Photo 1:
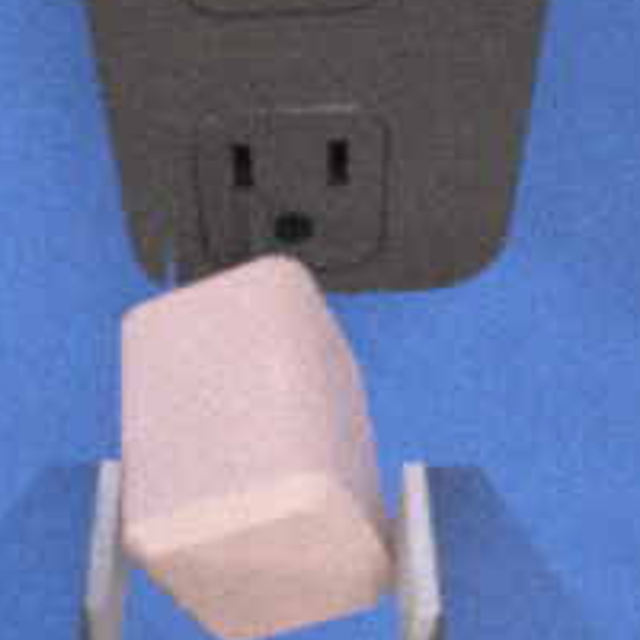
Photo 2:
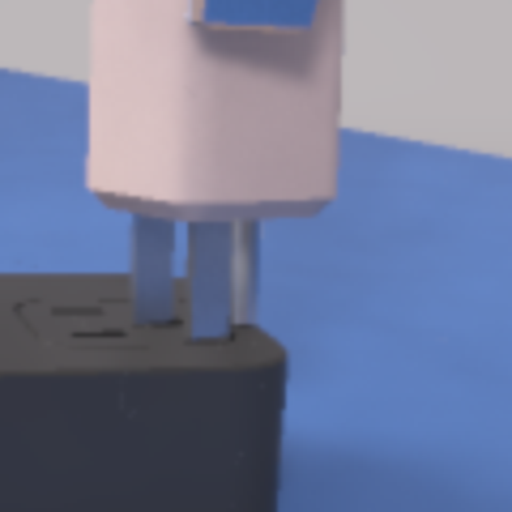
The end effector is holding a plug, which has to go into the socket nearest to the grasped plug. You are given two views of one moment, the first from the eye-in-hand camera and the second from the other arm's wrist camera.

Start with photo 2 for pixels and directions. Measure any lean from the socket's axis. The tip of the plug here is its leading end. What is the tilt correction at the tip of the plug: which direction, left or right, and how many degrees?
Left, 2°
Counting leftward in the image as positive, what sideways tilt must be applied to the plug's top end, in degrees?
-2°
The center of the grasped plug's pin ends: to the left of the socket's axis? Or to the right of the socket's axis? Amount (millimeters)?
right, 12 mm
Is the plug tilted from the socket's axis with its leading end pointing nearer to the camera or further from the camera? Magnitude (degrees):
nearer, 5 deg
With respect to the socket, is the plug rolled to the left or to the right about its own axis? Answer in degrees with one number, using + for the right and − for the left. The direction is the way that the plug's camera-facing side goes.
20
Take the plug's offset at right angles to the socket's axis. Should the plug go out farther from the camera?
Yes
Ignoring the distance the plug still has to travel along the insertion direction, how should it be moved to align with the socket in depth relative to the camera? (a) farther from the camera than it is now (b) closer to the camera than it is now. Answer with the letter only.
a
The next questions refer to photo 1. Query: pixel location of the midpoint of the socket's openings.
(291, 196)
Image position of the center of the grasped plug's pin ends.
(235, 257)
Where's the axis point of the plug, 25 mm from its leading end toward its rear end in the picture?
(248, 387)
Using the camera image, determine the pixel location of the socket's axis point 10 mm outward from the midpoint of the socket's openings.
(292, 244)
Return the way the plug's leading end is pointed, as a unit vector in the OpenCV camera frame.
[-0.07, -0.76, 0.65]
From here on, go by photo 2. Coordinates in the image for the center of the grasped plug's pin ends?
(207, 328)
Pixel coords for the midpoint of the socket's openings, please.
(122, 322)
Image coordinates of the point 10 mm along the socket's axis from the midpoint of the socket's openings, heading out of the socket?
(126, 252)
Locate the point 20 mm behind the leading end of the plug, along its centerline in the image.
(212, 183)
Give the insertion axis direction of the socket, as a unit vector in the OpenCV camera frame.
[-0.06, 0.98, 0.21]
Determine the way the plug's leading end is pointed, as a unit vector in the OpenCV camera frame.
[-0.03, 0.99, 0.13]
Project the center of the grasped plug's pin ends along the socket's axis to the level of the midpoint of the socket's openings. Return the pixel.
(207, 336)
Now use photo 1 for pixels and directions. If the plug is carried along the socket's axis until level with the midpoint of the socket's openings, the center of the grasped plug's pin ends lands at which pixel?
(235, 251)
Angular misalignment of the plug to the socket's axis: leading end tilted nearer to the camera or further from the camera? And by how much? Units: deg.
0 deg
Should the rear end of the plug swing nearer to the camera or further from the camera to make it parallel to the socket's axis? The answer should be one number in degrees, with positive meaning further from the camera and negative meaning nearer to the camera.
0
